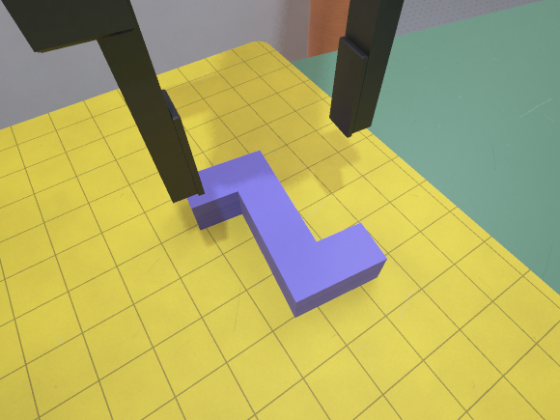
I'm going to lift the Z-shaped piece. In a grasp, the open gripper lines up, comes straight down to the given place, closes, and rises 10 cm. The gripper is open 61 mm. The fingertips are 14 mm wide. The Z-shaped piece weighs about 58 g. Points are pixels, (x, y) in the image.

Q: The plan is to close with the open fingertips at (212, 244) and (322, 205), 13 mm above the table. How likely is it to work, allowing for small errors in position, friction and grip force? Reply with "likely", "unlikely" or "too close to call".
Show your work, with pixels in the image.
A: Way in: clear.
The fingers overlap it by 8 mm from their tips.
Width at the pads: 22 mm
Once gripped, the pads press on it head-on.
Weight: about 58 g
Center of mass: (275, 226), 2 mm horizontally from the middle of where it's gripped
The pads can hold that.
Answer: likely
